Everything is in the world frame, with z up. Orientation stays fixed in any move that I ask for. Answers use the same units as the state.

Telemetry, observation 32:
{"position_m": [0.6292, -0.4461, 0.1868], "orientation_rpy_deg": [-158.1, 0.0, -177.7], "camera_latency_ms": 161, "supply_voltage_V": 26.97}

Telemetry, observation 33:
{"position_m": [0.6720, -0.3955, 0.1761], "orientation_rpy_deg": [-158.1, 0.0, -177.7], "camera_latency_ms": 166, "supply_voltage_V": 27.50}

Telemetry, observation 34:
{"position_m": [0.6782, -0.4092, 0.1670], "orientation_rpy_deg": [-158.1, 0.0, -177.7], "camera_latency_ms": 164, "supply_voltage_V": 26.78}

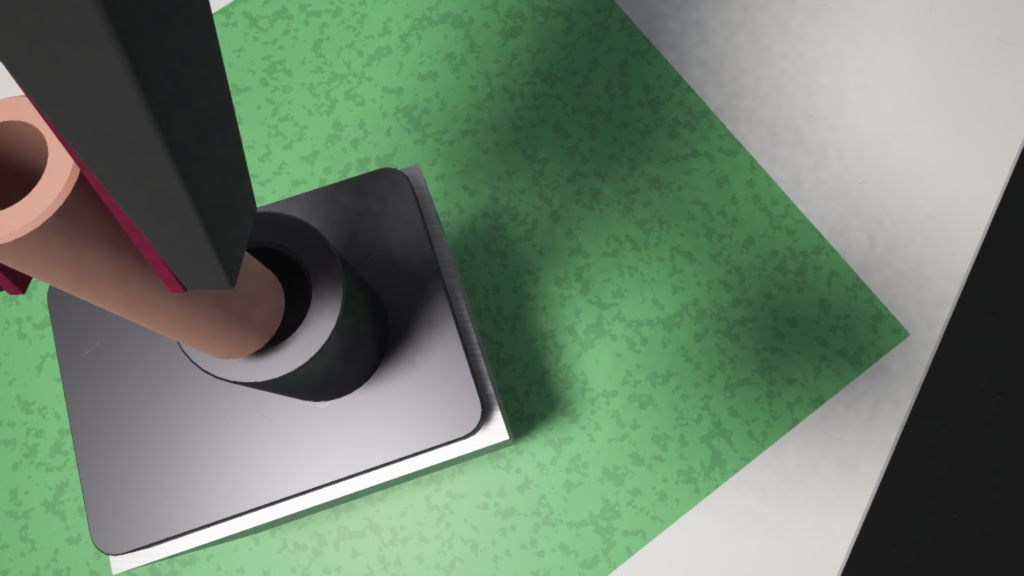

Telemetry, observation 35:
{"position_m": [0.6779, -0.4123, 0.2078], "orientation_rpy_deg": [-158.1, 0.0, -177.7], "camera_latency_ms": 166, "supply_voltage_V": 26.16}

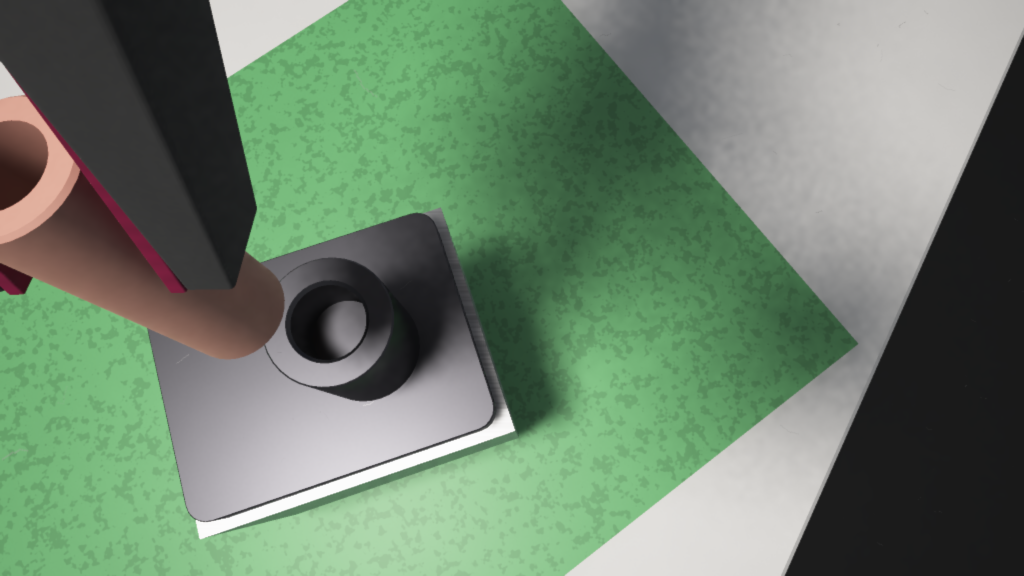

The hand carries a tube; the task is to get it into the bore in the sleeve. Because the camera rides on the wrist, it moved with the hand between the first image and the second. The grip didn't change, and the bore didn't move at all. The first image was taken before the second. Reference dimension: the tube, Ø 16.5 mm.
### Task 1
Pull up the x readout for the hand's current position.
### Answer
0.6779 m

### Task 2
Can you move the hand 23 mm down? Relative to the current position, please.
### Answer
[0.0000, 0.0000, -0.0230]
